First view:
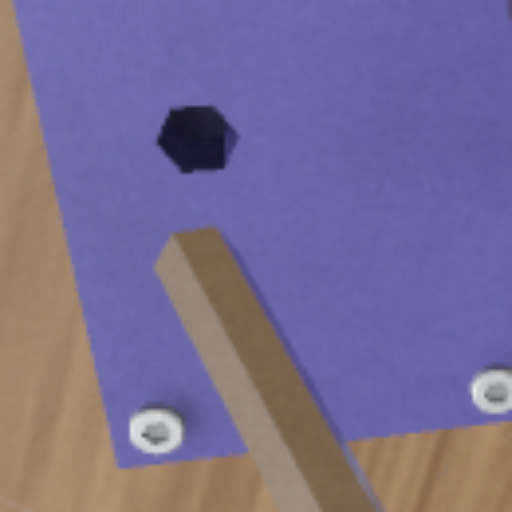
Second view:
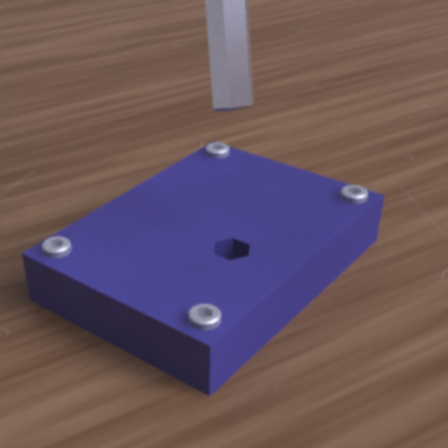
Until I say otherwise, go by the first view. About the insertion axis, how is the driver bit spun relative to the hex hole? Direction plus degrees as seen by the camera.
CW 4°
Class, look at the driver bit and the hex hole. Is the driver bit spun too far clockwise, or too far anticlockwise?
clockwise
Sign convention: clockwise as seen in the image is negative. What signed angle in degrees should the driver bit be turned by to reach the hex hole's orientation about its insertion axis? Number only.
4
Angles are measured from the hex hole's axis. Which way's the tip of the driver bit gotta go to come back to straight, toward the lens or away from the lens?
Away
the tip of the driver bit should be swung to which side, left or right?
right
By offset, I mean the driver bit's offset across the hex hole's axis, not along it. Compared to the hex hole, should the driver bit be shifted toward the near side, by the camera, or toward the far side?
Toward the far side, 1 mm.
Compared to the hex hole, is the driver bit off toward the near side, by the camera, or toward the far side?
Toward the near side, 1 mm.
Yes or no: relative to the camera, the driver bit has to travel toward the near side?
No
